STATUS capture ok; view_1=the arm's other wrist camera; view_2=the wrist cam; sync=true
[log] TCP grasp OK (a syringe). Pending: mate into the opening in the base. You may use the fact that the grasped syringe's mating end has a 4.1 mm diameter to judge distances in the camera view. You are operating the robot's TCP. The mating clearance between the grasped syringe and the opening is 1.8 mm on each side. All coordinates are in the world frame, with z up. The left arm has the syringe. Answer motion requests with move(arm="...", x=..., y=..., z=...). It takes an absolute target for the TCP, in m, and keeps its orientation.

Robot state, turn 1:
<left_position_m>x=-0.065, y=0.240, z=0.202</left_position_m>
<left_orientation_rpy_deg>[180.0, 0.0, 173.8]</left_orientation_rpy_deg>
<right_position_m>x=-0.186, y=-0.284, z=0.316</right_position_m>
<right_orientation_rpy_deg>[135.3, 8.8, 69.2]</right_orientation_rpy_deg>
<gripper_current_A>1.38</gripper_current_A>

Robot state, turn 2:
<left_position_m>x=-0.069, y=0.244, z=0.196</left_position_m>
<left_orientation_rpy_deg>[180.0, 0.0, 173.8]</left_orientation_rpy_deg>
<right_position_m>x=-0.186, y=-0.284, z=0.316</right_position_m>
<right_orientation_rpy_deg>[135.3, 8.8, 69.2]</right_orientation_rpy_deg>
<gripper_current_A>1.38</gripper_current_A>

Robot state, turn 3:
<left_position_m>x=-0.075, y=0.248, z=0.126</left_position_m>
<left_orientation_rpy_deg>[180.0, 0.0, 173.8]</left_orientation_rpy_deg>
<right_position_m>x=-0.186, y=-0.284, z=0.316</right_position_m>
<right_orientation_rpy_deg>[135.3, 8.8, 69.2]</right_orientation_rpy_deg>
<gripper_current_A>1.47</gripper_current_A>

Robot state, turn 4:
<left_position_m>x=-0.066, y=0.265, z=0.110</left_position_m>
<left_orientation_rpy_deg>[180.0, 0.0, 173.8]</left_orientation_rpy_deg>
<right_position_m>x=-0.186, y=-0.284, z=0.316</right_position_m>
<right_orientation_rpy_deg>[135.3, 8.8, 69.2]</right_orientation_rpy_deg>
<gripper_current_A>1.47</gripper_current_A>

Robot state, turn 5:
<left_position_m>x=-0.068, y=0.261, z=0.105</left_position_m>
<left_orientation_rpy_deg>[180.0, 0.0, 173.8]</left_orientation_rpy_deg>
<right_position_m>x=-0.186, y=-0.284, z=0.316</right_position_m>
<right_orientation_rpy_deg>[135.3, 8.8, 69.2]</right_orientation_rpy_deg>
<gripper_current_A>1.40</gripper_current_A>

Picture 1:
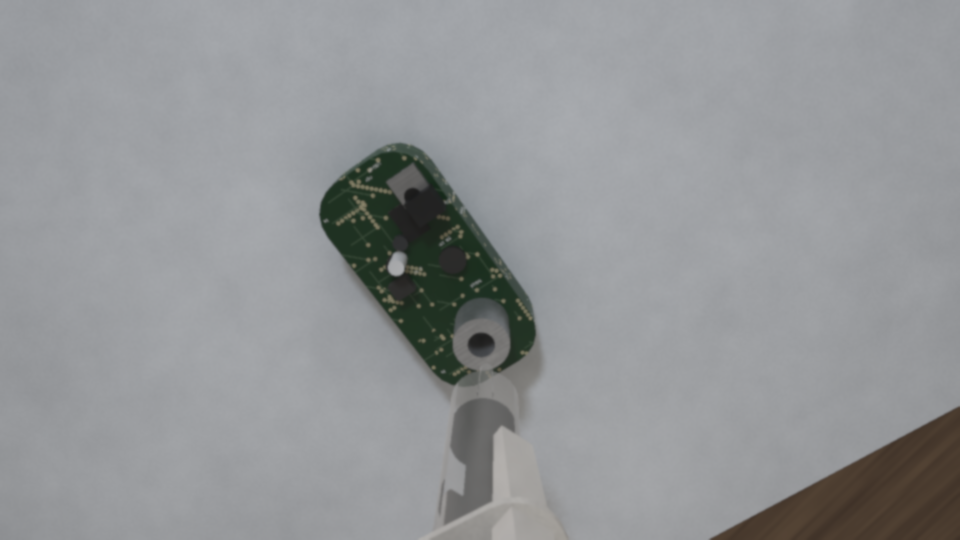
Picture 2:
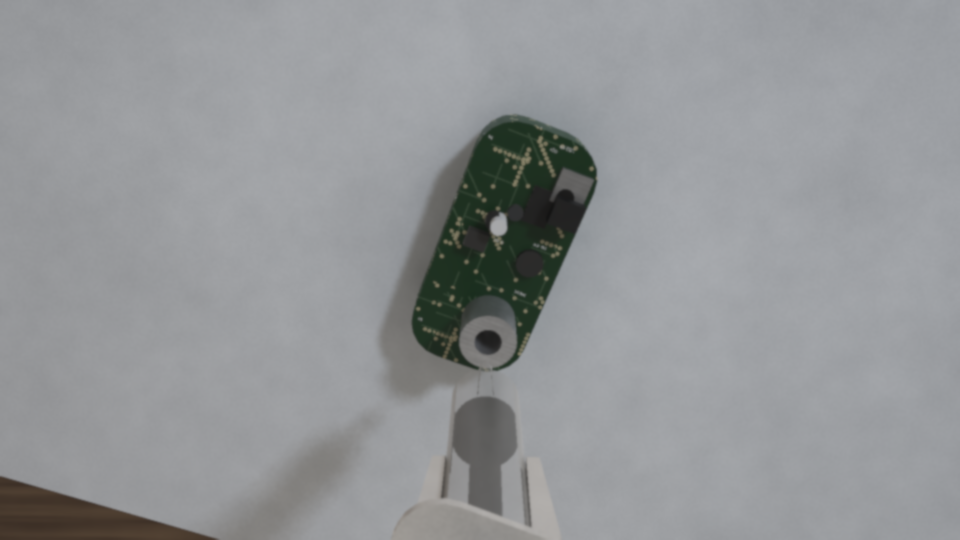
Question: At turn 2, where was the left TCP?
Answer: x=-0.069, y=0.244, z=0.196

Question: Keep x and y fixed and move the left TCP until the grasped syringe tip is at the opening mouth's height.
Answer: move(arm="left", x=-0.068, y=0.261, z=0.094)
